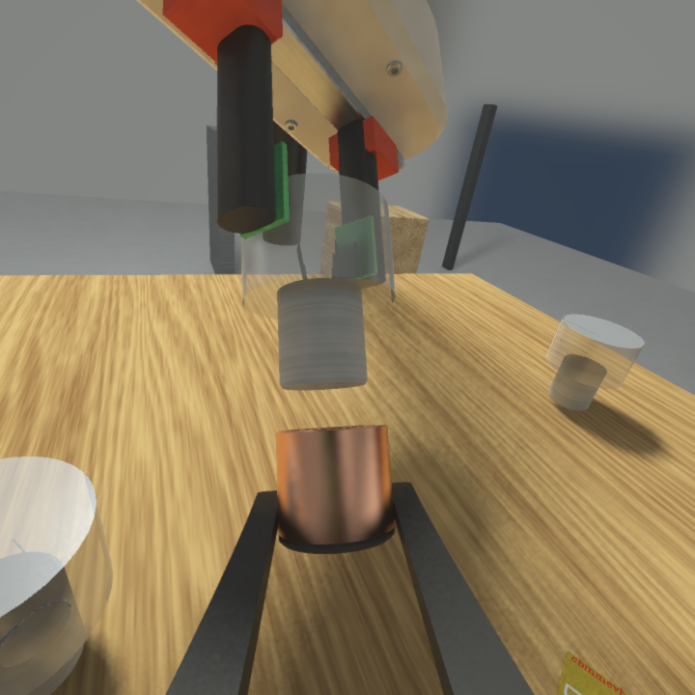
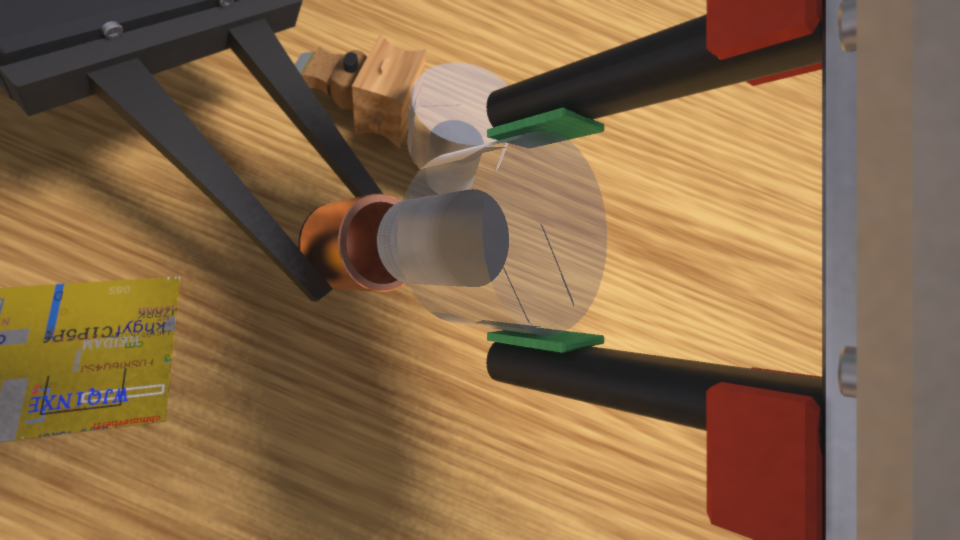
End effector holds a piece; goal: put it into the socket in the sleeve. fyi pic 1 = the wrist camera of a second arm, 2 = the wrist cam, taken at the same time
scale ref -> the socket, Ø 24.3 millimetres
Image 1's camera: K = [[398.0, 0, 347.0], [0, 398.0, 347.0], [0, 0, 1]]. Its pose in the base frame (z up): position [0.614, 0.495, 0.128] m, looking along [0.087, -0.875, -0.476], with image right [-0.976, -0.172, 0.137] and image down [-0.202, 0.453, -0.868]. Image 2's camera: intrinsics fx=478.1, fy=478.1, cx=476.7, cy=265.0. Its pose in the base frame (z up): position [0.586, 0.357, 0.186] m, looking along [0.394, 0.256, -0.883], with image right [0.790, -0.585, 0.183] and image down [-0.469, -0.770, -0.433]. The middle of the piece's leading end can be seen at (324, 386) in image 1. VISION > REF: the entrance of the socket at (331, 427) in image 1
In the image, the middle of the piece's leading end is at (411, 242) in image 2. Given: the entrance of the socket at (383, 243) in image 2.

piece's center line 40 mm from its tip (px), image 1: (317, 246)
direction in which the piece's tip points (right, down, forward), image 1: [0.06, 0.98, -0.18]
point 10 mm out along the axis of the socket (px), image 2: (403, 241)
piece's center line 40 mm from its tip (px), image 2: (520, 235)
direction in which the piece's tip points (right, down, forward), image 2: [-0.70, 0.00, 0.72]
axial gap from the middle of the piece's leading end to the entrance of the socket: 11 mm
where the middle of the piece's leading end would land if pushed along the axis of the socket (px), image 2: (389, 243)
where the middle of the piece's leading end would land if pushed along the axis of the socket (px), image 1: (326, 427)
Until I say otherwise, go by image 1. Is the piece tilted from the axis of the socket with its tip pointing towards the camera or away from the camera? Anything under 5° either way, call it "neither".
neither
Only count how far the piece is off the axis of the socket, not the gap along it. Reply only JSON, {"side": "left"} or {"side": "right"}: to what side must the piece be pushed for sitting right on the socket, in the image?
{"side": "right"}
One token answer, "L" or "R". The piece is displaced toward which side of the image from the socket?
L
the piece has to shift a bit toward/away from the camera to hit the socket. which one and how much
toward, 1 mm
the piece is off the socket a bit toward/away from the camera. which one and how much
away, 1 mm
